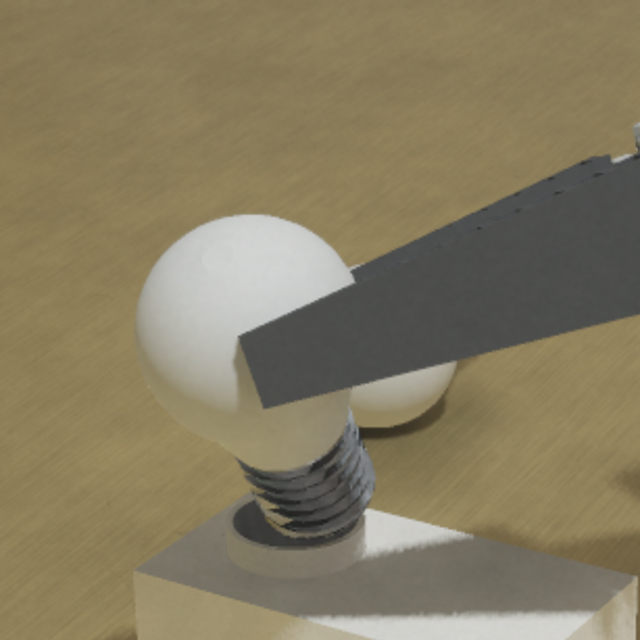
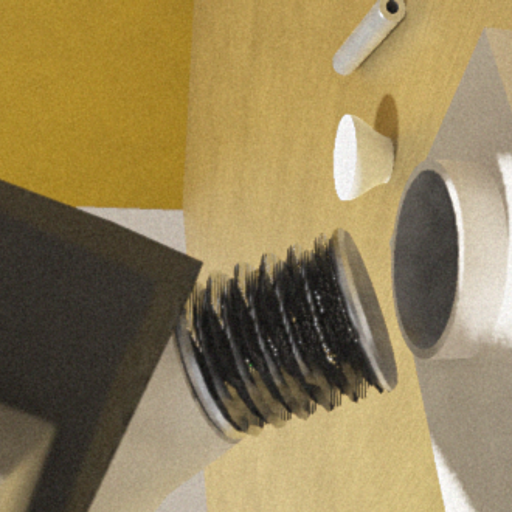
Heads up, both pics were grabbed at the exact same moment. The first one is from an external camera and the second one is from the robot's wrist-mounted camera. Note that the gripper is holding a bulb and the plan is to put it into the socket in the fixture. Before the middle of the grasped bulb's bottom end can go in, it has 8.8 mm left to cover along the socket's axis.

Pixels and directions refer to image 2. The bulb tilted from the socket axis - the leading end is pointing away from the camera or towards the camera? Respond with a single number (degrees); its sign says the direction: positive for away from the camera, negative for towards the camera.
-24
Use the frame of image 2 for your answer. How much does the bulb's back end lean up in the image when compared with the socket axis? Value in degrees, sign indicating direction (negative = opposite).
-19
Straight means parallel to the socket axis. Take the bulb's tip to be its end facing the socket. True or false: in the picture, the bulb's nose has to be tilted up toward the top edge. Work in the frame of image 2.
False
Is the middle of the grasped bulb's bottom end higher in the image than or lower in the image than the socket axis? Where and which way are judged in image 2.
lower
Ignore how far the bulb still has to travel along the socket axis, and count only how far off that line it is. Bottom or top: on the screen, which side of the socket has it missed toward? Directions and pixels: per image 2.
bottom
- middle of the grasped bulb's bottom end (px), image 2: [372, 307]
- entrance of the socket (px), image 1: [295, 519]
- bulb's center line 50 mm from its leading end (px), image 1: [255, 345]
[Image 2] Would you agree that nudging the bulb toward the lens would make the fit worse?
Yes
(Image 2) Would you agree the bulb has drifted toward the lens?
Yes
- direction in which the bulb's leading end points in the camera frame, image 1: [0.33, 0.54, 0.78]
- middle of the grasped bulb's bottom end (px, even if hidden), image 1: [318, 492]
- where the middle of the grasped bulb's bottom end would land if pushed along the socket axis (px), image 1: [319, 529]
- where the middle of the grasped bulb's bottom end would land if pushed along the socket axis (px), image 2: [428, 307]
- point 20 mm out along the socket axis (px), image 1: [292, 434]
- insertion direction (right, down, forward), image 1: [0.08, 0.88, 0.47]
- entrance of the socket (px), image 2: [422, 260]
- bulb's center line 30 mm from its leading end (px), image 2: [187, 370]
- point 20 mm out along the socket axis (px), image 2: [293, 258]
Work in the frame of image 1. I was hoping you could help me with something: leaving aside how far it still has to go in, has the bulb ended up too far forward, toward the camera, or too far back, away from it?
forward
